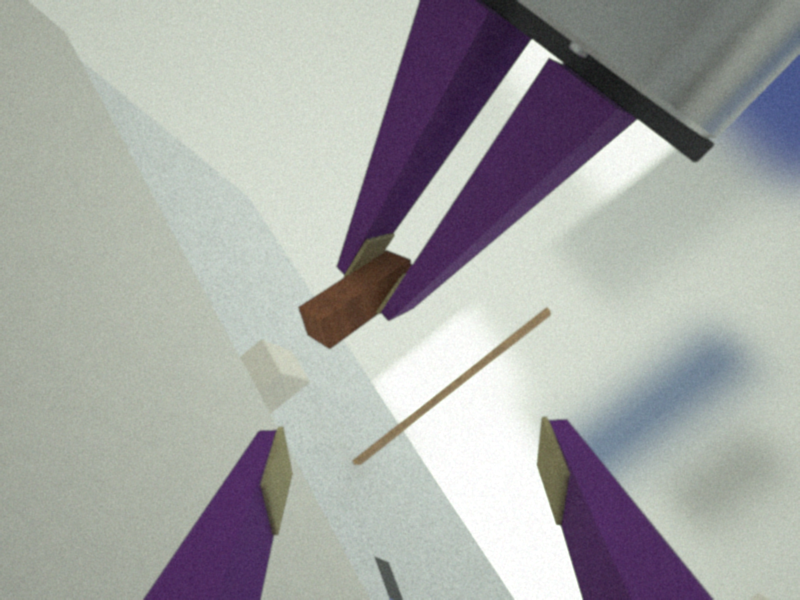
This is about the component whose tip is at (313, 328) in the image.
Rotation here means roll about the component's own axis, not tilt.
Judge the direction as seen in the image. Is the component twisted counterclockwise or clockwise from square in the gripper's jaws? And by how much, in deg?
Counterclockwise, 31°
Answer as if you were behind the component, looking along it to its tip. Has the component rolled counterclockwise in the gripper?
No
